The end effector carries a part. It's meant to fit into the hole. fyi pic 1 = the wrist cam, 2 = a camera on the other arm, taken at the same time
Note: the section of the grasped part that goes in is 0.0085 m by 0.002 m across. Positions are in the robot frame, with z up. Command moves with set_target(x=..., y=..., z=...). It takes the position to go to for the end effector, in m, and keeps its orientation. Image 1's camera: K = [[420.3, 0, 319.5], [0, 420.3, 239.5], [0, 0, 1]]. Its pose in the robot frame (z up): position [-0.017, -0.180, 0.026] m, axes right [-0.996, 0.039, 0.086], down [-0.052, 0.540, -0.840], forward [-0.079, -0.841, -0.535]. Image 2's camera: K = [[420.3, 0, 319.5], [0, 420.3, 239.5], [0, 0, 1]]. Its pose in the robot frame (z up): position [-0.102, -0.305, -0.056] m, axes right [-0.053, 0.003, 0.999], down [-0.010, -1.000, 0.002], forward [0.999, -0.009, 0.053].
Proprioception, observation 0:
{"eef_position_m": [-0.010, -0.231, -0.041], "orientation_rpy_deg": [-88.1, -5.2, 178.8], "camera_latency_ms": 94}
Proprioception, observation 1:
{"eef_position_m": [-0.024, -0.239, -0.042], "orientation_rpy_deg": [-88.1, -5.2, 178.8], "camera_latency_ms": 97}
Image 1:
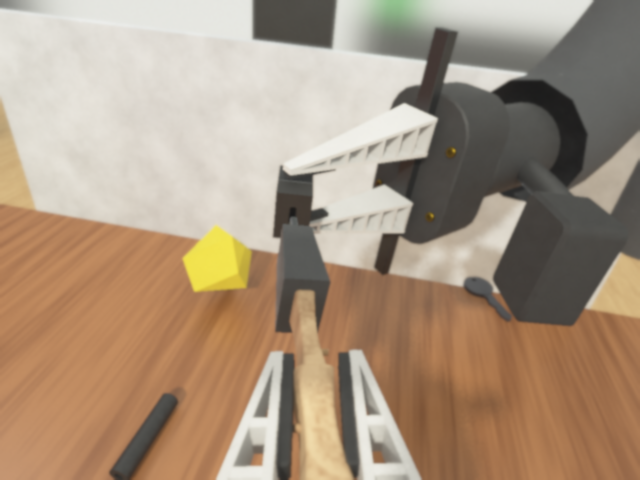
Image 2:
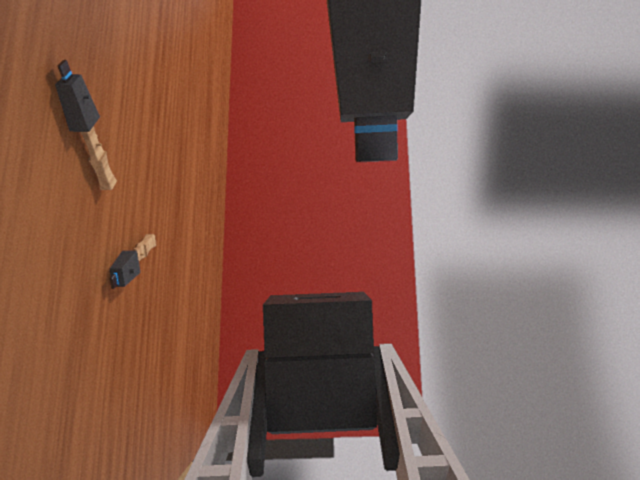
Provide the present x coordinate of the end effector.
-0.024
